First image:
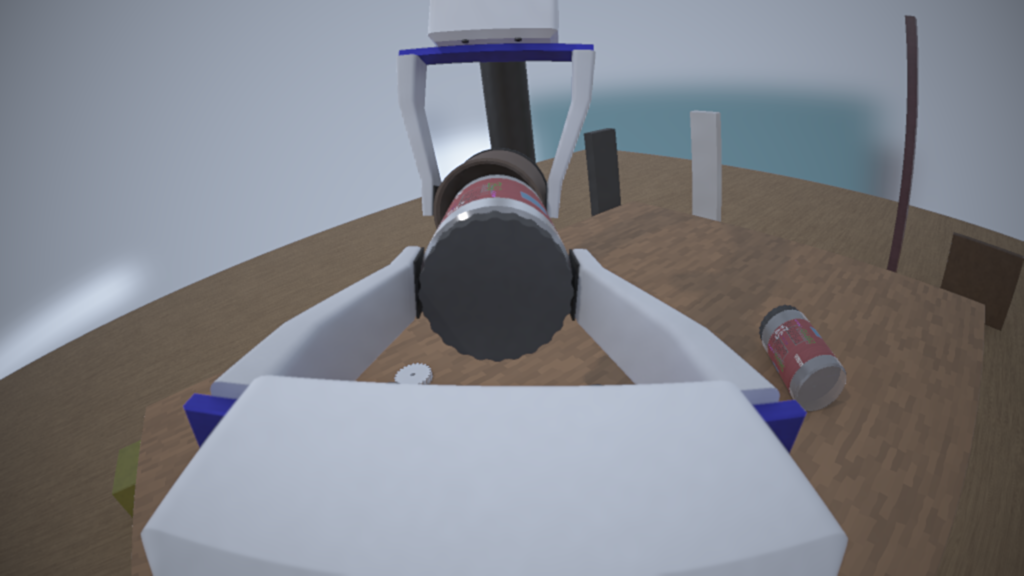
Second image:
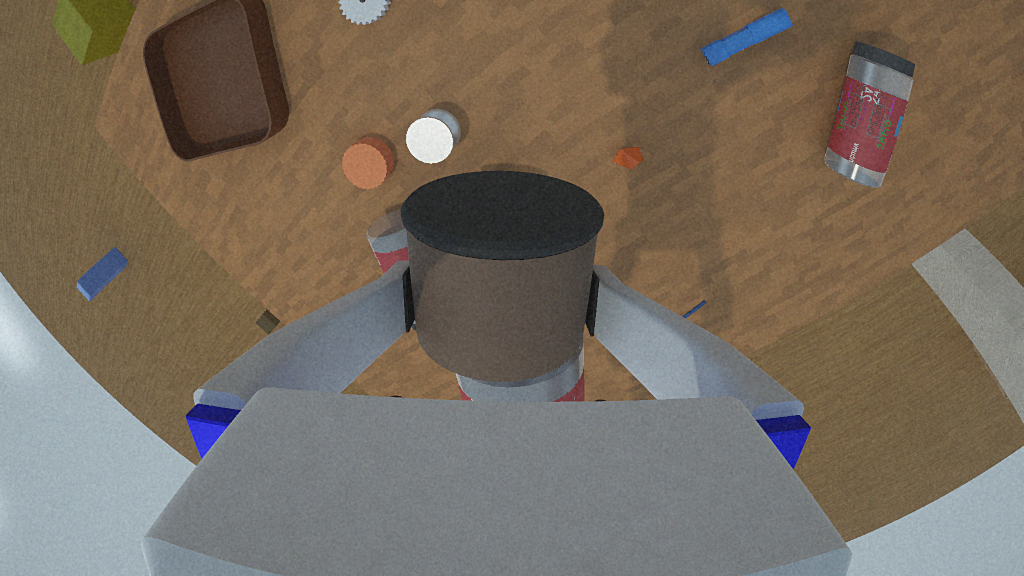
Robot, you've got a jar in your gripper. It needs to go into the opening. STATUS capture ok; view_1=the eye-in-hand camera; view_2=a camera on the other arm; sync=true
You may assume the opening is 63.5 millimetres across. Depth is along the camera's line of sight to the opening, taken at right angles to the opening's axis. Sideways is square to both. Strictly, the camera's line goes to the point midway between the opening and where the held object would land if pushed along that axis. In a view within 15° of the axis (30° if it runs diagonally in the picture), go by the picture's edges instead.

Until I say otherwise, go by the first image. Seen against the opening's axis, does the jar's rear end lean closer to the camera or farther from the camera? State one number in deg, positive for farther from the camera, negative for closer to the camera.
-6
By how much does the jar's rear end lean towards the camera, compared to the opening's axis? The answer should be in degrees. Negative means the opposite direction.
6
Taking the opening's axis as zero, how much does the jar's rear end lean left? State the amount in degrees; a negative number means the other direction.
-6
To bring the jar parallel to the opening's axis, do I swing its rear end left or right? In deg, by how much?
left, 6°
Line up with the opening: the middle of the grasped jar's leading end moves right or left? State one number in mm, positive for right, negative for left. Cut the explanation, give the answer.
-8.0
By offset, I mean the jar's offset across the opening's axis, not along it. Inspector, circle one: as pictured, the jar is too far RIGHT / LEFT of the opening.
Right
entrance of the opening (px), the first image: (487, 214)
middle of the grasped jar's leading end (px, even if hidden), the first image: (497, 223)
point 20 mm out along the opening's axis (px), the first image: (482, 221)
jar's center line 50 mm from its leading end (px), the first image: (496, 245)
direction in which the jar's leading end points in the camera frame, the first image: [-0.03, -0.36, 0.93]
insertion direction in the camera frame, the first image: [0.11, -0.39, 0.92]
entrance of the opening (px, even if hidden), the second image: (500, 323)
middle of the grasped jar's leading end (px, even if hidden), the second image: (516, 338)
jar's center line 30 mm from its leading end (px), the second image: (522, 386)
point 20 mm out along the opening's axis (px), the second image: (499, 358)
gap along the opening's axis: 10.4 mm
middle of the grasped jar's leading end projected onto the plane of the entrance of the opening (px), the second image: (517, 319)
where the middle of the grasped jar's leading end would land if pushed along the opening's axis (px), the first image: (499, 219)
